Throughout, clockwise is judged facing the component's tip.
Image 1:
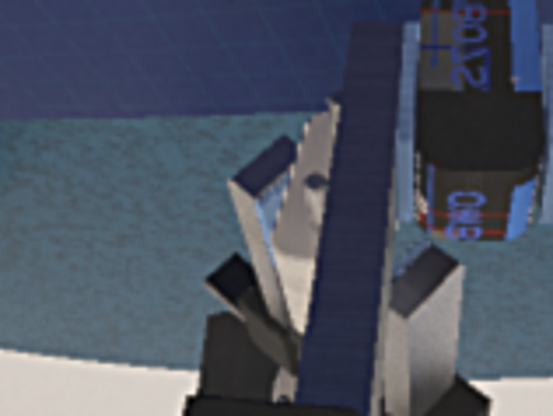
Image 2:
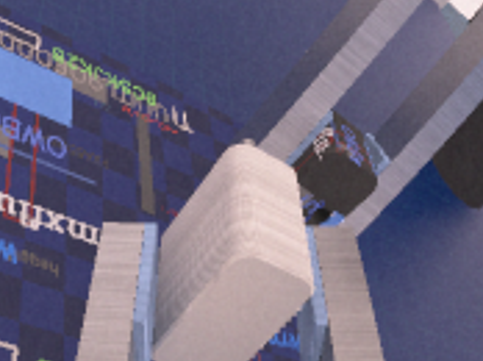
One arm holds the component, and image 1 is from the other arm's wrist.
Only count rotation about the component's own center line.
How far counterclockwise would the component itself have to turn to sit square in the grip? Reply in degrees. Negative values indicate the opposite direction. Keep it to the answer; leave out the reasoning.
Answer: -30
